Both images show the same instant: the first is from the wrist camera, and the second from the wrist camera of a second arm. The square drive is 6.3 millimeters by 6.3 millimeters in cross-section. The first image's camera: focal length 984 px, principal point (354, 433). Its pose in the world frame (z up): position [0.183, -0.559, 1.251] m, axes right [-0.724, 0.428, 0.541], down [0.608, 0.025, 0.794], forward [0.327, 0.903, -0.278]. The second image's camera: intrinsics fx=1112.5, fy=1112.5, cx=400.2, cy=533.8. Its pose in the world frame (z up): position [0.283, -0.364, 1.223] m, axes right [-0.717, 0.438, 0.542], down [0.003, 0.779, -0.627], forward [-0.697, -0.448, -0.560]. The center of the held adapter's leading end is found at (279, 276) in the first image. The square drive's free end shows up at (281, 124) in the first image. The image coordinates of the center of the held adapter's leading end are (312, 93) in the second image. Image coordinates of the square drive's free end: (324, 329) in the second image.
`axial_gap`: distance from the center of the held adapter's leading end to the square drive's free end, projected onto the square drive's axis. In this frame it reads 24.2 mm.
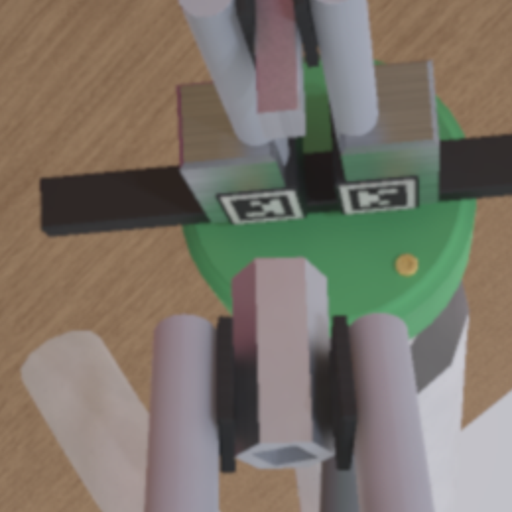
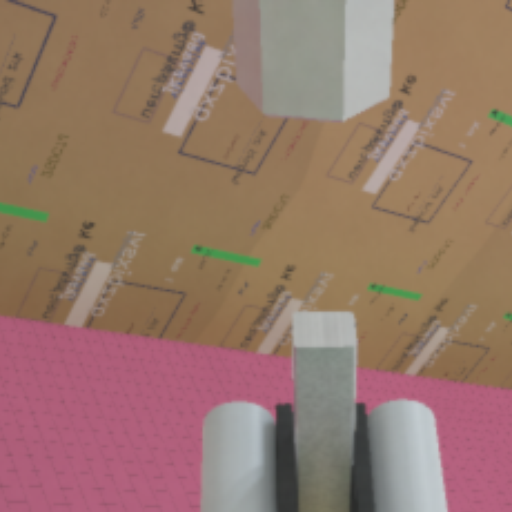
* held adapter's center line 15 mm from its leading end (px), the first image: (282, 376)
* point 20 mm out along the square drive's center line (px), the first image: (286, 246)
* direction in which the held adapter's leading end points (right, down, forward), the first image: [-0.05, -0.95, 0.31]
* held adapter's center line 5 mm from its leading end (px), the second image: (312, 33)
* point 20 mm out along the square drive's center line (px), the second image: (326, 137)
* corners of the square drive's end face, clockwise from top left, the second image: (292, 312), (353, 311), (357, 346), (293, 347)
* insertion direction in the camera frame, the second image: [-0.05, 0.72, 0.69]
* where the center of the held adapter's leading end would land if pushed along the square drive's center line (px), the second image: (312, 332)
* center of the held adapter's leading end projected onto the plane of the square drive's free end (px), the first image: (274, 128)

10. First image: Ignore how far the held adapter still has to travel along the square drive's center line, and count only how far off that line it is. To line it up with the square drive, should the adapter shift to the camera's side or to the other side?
the camera's side

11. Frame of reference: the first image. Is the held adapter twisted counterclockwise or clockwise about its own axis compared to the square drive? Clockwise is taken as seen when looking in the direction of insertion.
counterclockwise

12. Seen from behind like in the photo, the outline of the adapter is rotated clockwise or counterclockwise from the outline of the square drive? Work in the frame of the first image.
counterclockwise

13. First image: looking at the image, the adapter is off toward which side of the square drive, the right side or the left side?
the left side

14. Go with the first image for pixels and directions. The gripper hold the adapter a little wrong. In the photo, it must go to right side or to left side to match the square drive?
Right side

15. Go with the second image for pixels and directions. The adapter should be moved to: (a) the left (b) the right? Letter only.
b

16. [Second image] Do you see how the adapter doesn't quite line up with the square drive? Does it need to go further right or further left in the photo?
It needs to go further right.
